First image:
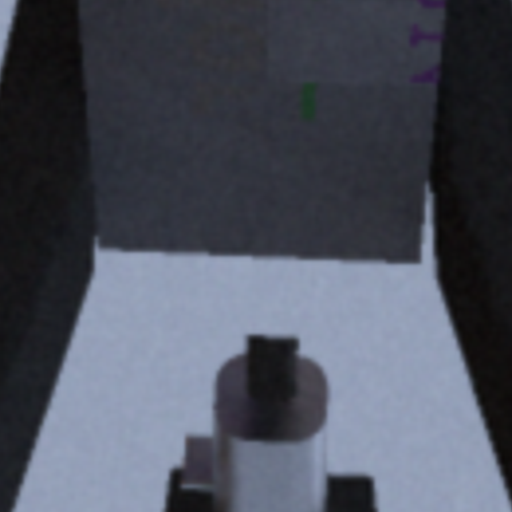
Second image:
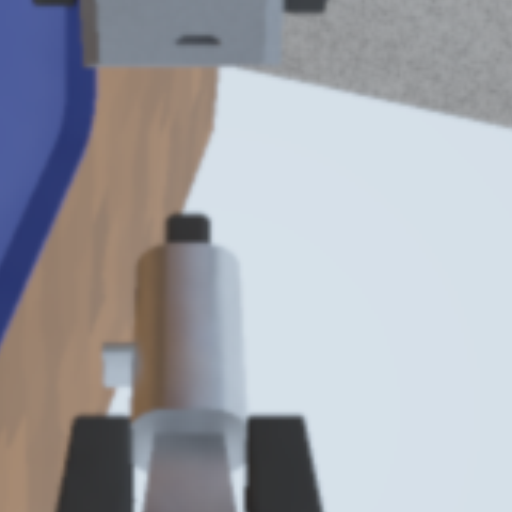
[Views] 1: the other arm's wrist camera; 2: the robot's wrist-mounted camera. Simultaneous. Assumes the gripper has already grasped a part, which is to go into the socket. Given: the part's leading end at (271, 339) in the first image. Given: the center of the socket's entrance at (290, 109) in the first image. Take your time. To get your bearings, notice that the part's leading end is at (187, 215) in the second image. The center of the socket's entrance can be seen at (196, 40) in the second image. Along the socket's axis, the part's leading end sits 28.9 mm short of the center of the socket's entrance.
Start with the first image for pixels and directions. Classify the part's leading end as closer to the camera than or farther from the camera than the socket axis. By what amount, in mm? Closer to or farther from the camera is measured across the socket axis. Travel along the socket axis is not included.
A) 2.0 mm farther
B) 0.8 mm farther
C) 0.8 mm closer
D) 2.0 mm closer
C

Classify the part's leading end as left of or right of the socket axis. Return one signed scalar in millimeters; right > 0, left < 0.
-1.1

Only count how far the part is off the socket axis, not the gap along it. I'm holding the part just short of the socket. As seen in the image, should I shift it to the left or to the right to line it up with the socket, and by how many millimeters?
To the right, 1.1 mm

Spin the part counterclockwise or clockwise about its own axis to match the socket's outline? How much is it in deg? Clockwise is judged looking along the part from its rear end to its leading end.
0°

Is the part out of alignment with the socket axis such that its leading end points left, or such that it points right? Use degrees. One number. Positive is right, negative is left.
0

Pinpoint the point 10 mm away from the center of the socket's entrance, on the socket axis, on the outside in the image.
(288, 192)

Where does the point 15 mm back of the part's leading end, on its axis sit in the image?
(270, 436)

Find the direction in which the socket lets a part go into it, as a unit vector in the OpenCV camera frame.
[-0.01, -0.71, -0.70]

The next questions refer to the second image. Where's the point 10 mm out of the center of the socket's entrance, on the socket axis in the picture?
(197, 99)

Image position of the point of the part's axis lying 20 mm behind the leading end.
(188, 365)

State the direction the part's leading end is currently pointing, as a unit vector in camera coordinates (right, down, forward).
[-0.01, -0.77, 0.64]

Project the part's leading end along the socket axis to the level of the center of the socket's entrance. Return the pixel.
(186, 35)

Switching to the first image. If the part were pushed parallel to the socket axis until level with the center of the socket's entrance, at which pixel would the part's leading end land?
(275, 117)

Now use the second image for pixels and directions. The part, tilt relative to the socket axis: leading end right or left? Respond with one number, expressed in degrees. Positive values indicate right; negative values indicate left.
0
